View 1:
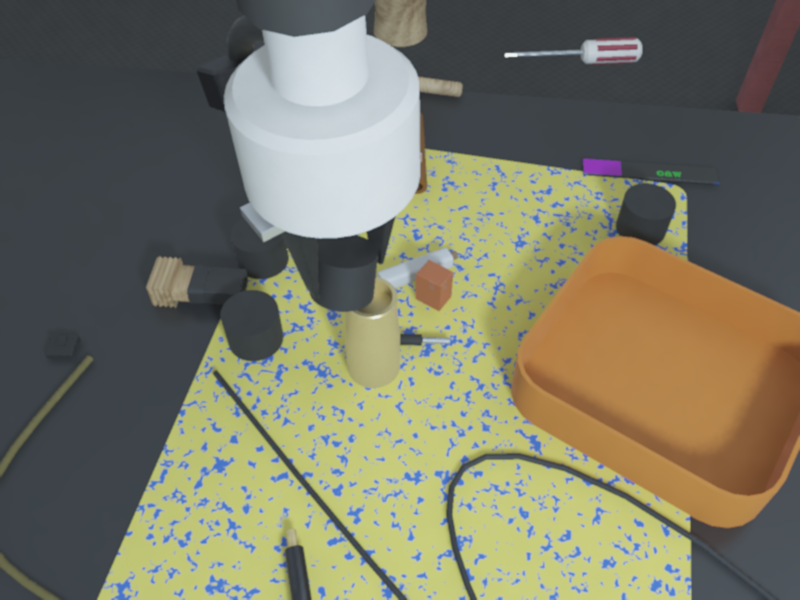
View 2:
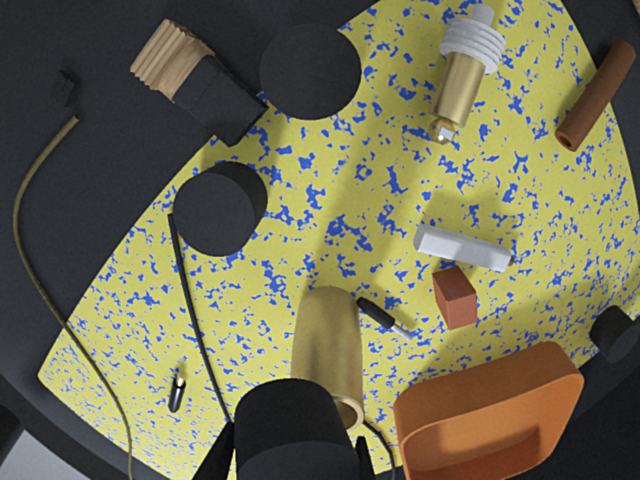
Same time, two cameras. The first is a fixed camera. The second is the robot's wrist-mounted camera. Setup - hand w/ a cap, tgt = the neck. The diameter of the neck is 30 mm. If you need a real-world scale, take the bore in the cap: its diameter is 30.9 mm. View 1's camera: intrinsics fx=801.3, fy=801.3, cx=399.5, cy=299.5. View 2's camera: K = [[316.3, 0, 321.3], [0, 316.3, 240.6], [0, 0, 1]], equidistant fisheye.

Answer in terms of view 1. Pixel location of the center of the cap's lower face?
[341, 293]
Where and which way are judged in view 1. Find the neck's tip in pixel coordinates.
[370, 296]
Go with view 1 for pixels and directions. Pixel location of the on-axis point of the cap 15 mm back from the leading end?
[343, 270]
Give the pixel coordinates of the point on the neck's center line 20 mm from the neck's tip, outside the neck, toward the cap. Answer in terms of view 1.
[369, 273]
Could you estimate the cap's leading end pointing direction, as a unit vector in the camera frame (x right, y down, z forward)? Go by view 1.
[-0.10, 0.82, 0.57]
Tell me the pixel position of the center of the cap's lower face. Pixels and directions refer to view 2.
[285, 416]
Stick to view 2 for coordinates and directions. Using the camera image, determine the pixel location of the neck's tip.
[325, 418]
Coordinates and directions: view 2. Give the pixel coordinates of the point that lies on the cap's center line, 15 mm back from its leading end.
[292, 447]
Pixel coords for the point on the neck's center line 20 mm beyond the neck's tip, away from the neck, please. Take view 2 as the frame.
[323, 463]
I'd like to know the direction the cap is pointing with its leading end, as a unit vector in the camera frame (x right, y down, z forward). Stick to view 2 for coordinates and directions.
[-0.23, -0.23, 0.95]
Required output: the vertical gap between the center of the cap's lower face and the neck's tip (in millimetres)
5.6
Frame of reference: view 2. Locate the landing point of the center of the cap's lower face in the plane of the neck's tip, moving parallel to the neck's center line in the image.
[287, 404]
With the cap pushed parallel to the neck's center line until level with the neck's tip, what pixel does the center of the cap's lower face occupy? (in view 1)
[342, 299]
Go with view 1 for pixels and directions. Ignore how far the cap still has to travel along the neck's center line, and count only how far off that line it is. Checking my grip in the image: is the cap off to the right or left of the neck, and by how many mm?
Left, 15.9 mm
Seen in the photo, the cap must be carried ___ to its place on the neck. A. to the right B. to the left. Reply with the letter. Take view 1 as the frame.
A
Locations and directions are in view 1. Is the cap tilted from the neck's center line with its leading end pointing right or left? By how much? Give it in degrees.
7° left
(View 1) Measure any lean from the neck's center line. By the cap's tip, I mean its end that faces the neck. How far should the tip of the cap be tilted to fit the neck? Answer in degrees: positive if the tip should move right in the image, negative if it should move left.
+7°
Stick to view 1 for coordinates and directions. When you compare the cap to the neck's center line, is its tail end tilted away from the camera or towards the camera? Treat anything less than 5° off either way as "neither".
away
